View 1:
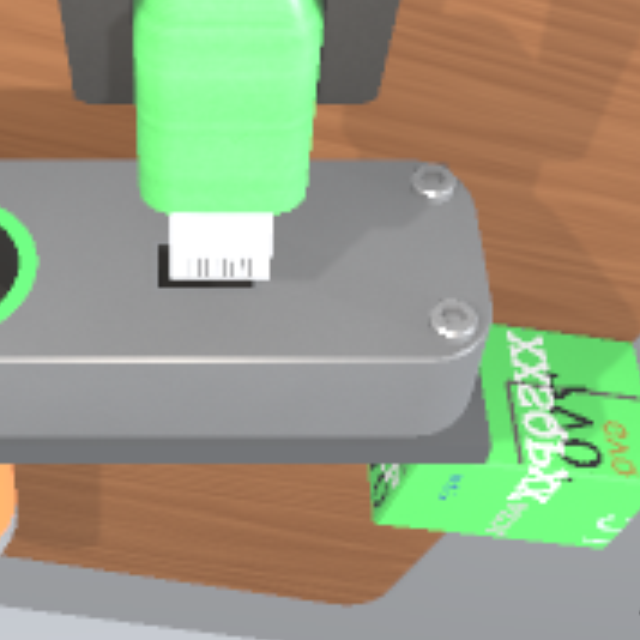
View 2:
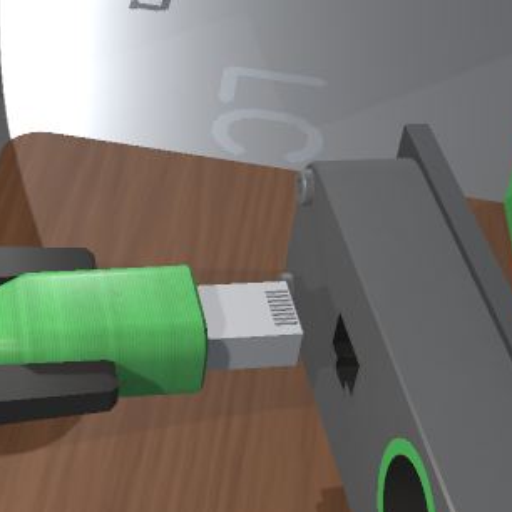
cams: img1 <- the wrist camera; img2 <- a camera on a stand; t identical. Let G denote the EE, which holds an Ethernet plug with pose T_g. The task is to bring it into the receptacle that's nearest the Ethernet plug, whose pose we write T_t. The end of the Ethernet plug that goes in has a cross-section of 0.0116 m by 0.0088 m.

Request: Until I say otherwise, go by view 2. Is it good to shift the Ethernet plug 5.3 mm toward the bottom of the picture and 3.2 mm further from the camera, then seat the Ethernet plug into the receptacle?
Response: Yes. It's already straight, so go ahead.
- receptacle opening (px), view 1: (205, 266)
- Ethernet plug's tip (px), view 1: (219, 257)
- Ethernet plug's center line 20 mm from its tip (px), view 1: (223, 140)
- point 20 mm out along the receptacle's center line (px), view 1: (207, 158)
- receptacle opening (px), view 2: (345, 354)
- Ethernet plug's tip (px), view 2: (292, 322)
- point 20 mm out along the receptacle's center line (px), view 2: (220, 361)
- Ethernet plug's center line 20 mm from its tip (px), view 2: (162, 330)
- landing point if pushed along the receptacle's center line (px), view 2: (350, 319)
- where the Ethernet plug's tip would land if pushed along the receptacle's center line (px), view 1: (217, 304)
